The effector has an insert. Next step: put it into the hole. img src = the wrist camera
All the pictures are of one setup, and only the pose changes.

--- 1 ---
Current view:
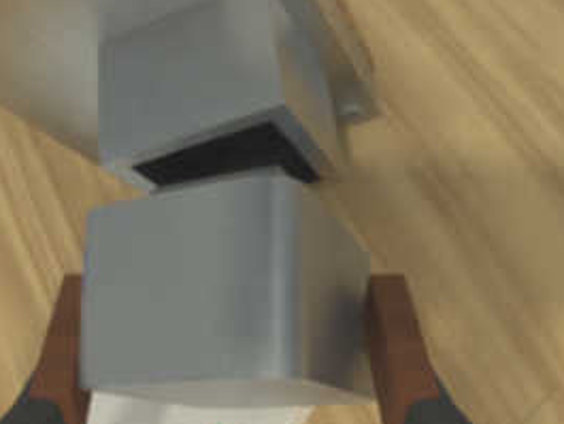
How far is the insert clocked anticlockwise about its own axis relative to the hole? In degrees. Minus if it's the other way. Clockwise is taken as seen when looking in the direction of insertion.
0

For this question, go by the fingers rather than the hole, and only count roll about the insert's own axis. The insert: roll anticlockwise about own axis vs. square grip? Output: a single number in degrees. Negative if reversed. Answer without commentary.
25
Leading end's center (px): (241,199)

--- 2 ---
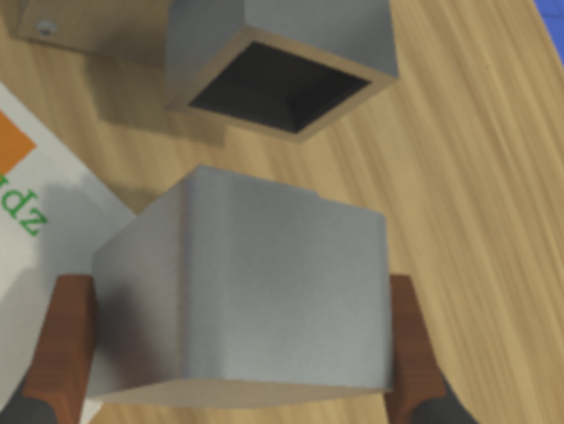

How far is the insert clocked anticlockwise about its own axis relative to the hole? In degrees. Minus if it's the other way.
0

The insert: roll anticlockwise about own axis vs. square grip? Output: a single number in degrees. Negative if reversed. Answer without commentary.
-29
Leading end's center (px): (227,199)

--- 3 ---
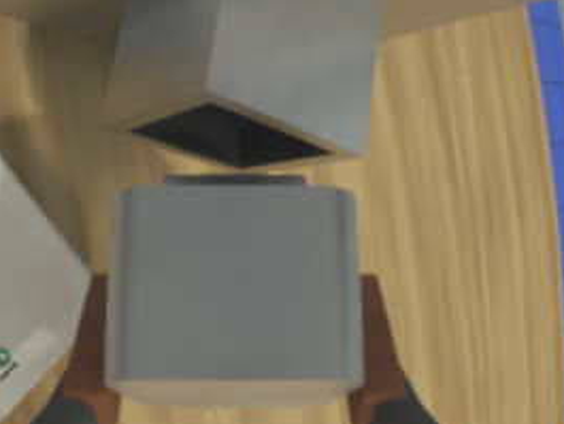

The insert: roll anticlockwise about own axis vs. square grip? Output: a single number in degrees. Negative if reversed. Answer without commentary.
0
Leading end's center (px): (234,199)

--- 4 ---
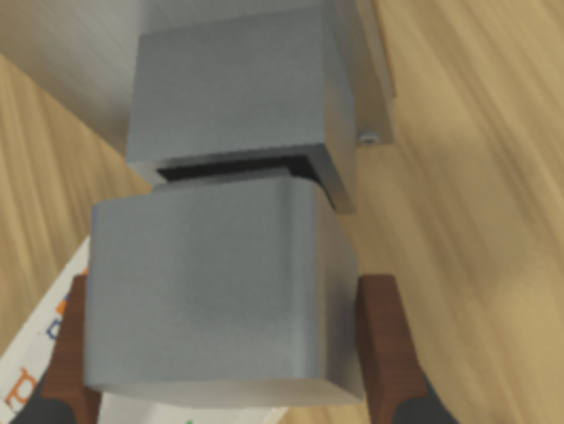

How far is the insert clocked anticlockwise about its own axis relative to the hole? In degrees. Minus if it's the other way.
0

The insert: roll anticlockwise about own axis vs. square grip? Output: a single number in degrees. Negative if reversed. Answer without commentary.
18
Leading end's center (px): (239,199)

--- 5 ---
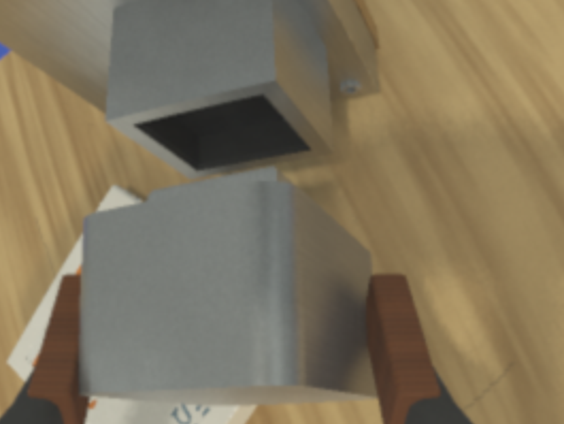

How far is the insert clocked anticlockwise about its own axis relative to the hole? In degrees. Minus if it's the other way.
2

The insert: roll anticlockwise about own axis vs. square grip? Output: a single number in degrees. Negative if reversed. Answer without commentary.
26
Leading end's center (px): (240,198)

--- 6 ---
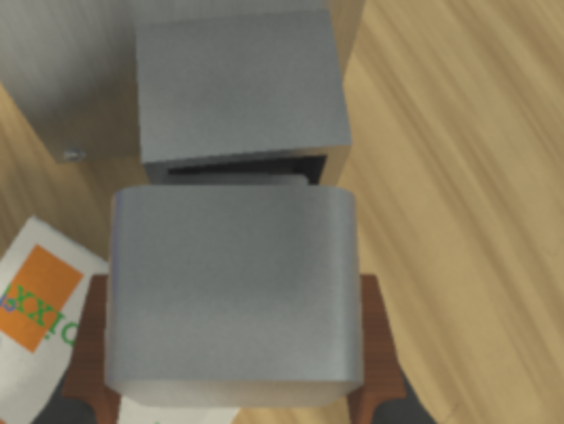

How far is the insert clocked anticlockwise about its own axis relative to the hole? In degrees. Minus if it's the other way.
-1

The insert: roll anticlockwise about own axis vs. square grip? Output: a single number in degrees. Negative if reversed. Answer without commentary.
0
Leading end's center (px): (234,199)

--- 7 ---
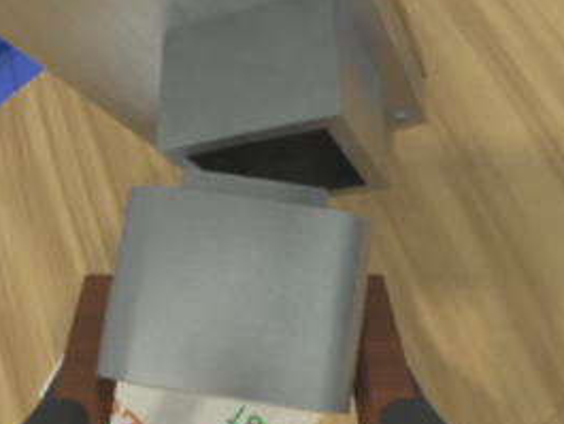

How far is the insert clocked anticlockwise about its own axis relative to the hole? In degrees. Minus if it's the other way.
-25

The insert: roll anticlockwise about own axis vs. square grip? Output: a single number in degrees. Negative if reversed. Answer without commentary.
0
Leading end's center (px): (254,199)

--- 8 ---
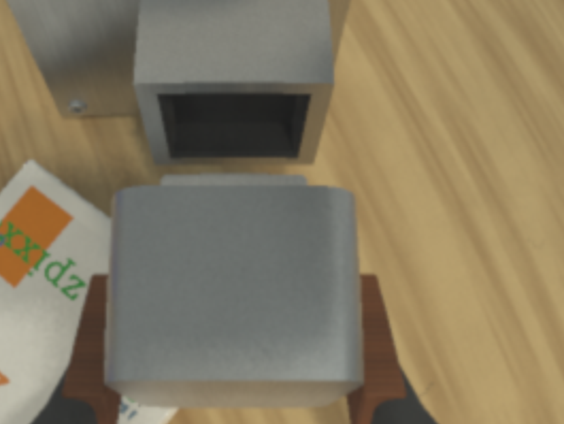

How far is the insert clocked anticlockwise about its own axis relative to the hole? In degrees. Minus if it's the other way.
0

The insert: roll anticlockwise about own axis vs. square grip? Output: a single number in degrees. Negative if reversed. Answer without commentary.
0
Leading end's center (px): (234,199)
